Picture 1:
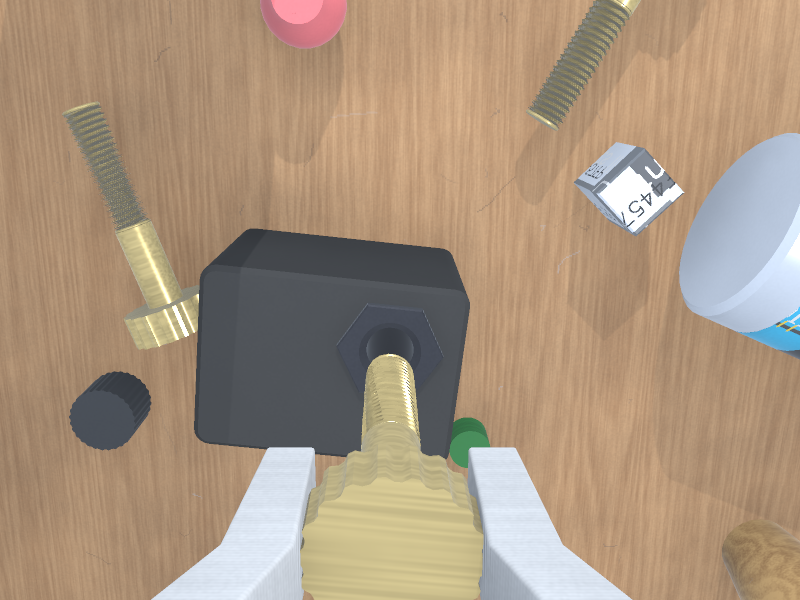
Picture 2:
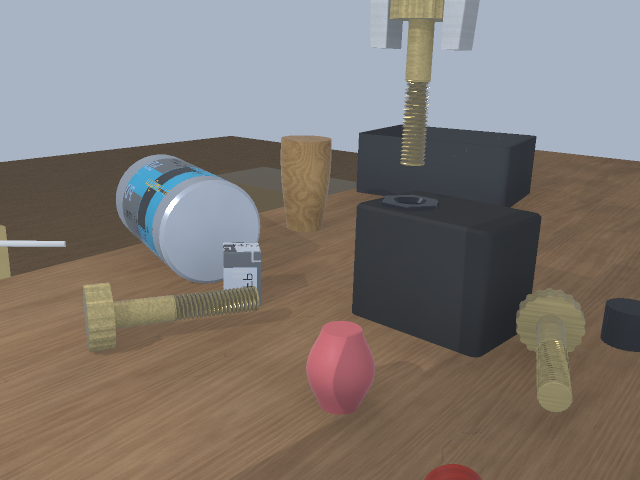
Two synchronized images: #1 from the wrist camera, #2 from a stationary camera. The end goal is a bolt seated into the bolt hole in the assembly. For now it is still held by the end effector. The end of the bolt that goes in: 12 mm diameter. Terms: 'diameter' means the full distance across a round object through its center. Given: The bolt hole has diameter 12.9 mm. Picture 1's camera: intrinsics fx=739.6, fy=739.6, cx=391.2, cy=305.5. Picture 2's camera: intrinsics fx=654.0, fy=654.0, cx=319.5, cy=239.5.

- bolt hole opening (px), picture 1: [390, 352]
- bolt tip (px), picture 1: [389, 375]
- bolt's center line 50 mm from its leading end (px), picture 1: [391, 477]
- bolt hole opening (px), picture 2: [410, 200]
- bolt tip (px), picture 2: [412, 164]
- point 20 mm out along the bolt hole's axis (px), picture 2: [413, 159]
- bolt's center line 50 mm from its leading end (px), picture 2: [419, 54]
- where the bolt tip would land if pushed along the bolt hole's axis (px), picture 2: [409, 200]
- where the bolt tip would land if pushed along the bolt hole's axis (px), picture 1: [390, 351]
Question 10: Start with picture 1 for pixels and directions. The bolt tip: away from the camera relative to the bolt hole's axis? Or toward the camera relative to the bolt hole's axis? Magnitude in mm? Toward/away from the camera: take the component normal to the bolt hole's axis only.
0 mm
